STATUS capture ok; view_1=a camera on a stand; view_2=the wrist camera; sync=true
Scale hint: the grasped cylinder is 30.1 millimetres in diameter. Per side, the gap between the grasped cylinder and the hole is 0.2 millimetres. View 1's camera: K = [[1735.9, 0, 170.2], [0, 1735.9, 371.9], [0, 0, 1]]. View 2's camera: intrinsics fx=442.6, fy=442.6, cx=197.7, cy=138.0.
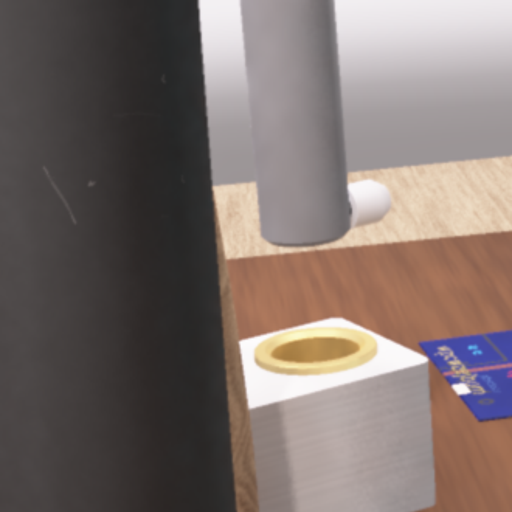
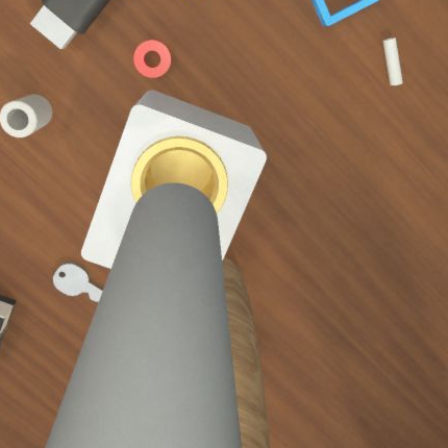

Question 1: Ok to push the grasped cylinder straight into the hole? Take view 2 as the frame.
Yes. It's lined up and straight, so guide it straight in.
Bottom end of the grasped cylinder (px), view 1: (306, 236)
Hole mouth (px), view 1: (314, 345)
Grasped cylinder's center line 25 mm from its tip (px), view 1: (300, 163)
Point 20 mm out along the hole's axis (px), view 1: (310, 289)
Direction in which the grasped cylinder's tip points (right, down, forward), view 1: [0.10, 0.94, 0.33]
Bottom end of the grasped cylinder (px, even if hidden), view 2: (174, 221)
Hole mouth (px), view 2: (179, 185)
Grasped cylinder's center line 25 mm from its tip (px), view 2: (170, 257)
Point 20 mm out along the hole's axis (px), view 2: (177, 202)
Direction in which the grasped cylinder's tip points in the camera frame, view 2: [0.00, -0.23, 0.97]
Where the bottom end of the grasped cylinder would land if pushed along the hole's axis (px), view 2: (179, 185)
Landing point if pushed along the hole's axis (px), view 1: (314, 345)
